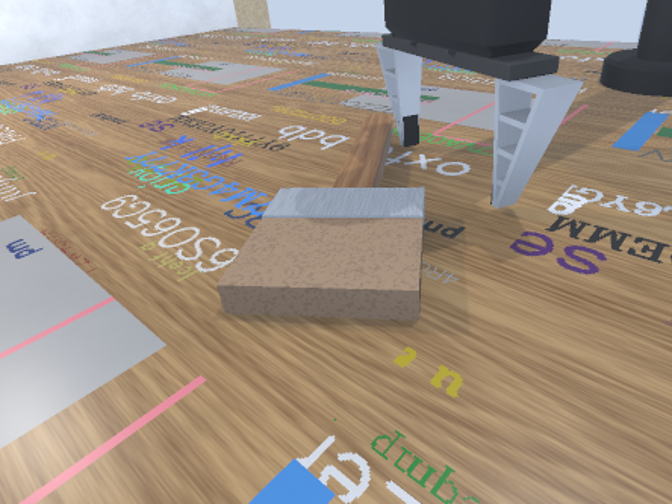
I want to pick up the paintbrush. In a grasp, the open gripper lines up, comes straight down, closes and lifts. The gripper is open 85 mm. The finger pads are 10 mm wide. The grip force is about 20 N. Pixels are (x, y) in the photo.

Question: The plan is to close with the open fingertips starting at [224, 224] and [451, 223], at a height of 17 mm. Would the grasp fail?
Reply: Yes.
